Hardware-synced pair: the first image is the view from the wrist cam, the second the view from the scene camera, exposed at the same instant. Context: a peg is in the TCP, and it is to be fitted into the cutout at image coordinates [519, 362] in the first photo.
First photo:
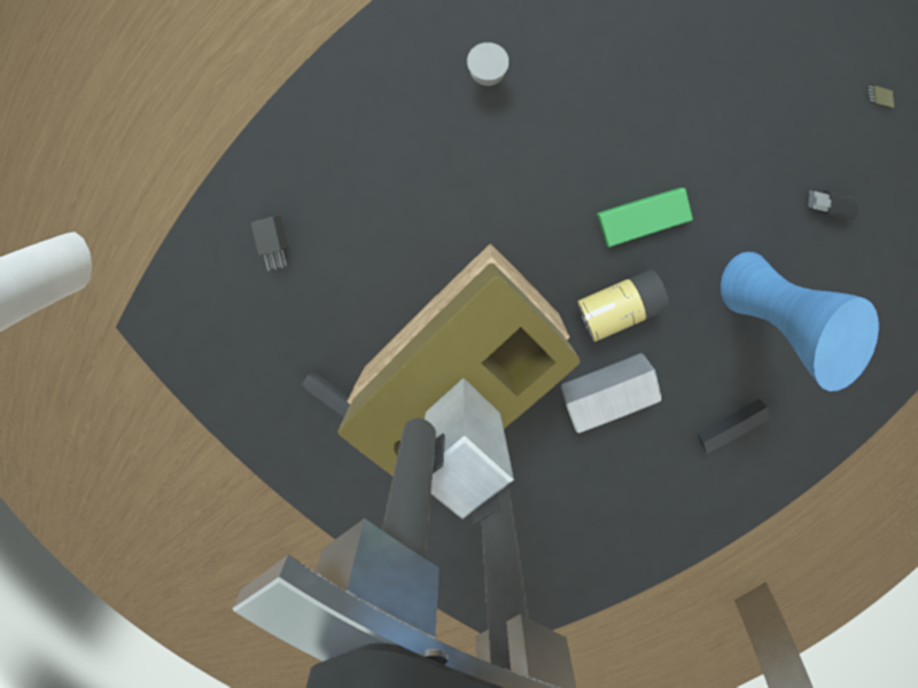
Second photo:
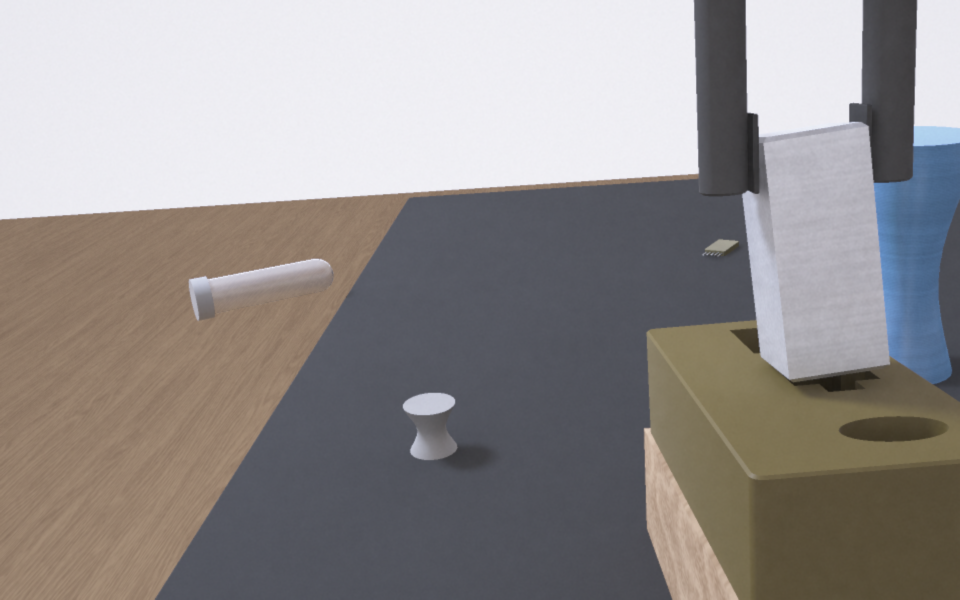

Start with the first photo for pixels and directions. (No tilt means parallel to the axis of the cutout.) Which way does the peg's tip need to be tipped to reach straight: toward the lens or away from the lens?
Toward the lens, by 6°.
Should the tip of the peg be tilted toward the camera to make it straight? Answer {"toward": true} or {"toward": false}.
{"toward": true}
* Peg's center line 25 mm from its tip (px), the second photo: (812, 269)
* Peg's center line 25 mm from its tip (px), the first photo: (463, 435)
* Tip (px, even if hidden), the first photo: (462, 411)
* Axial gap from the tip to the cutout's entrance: 2.9 mm
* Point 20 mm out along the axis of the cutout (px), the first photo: (525, 381)
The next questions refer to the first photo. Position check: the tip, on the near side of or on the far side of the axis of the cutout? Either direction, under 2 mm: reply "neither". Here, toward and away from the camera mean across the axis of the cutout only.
Far side
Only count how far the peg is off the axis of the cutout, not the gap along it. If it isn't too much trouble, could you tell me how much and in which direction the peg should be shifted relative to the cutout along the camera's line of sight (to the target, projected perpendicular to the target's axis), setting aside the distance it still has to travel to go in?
19.3 mm toward the camera
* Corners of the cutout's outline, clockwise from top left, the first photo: (480, 363), (520, 326), (556, 362), (517, 396)
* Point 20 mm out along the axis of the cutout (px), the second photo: (782, 271)
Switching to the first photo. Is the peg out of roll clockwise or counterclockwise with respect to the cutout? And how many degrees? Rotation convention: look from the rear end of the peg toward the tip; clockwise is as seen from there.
Clockwise, 1 degree
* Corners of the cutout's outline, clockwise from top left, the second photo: (729, 330), (810, 323), (841, 346), (753, 353)
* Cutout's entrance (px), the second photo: (783, 337)
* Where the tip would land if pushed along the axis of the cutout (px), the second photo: (822, 375)
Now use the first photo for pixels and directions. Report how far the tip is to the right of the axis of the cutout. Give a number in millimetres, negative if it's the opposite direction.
-29.1
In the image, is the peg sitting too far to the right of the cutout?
No
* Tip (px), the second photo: (822, 364)
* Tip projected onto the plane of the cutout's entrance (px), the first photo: (462, 408)
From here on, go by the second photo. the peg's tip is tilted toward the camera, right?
yes
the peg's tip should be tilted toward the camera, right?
no
